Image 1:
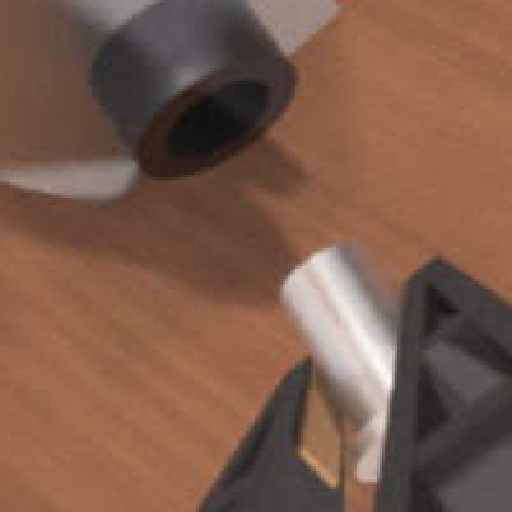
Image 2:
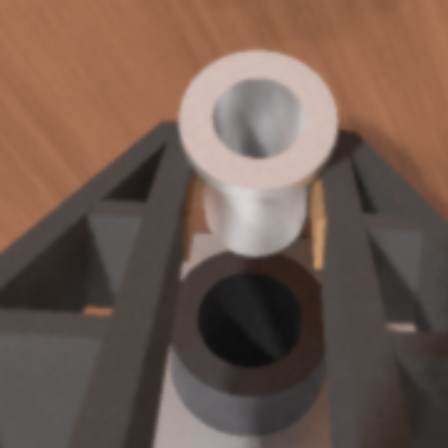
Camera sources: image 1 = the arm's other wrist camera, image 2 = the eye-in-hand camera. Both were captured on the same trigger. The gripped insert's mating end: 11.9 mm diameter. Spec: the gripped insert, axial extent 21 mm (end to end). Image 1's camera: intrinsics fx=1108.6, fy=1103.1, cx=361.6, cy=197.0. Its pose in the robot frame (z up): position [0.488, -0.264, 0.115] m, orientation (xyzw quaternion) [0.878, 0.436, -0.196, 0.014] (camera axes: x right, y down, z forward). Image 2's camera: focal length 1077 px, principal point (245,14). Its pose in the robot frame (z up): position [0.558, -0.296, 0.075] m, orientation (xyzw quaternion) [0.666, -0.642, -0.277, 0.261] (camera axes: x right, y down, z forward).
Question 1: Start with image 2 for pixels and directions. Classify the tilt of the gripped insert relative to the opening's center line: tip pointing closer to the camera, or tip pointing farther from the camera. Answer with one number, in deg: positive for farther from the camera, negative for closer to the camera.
+10
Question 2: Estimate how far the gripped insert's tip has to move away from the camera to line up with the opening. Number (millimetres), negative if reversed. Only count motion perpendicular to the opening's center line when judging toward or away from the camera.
-1.2
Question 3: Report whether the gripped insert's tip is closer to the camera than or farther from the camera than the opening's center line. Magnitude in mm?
Farther, 1.2 mm
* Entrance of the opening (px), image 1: (218,120)
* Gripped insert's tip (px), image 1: (327,276)
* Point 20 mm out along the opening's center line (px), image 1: (308,253)
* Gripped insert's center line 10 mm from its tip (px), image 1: (370,347)
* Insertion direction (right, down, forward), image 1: [-0.54, -0.77, 0.33]
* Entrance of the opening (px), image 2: (250,318)
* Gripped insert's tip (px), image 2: (255,207)
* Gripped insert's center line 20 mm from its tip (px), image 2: (258,124)
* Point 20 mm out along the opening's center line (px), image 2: (254,232)
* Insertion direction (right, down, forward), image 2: [-0.02, 0.71, 0.70]
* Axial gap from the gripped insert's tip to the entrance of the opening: 23.2 mm
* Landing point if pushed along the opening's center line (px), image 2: (250,310)
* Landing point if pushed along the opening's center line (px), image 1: (223,122)
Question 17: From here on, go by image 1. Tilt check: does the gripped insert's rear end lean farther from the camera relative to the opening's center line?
No
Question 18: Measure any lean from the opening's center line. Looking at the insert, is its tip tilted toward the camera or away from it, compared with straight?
away
